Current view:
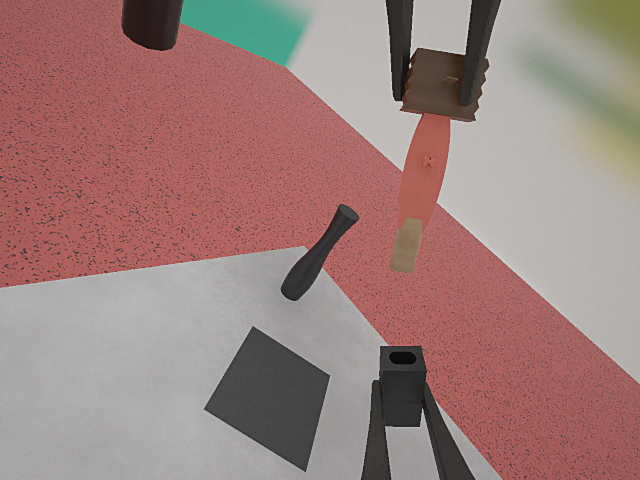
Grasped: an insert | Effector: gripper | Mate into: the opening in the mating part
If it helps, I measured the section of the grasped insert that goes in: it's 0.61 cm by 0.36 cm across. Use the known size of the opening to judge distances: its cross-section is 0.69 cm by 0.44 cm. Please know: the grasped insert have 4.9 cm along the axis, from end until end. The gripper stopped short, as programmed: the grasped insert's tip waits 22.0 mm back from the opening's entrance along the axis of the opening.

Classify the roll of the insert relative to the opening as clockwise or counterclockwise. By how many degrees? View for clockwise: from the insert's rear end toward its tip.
clockwise, 2 degrees
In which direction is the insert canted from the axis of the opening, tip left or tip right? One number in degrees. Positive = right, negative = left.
-8
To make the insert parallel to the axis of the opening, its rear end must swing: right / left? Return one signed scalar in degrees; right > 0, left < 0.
-8
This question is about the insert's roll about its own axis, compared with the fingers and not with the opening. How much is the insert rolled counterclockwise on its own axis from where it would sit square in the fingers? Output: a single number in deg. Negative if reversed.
31
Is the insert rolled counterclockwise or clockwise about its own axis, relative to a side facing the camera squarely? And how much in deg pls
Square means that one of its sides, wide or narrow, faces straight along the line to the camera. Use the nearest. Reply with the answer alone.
counterclockwise, 11 degrees
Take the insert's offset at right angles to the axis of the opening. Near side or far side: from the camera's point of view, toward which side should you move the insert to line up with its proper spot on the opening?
Near side
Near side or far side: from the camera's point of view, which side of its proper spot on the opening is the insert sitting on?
Far side
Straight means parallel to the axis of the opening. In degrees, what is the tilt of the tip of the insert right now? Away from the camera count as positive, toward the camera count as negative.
-19°
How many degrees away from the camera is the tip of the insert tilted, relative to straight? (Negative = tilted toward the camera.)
-19°
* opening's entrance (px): (402, 357)
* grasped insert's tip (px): (400, 270)
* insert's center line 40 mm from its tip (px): (439, 101)
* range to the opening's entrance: 10.6 cm
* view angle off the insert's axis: 74 degrees
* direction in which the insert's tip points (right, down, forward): [-0.16, 0.96, 0.24]
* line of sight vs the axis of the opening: 43 degrees
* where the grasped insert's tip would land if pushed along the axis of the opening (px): (396, 335)
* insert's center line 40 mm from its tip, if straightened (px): (411, 101)
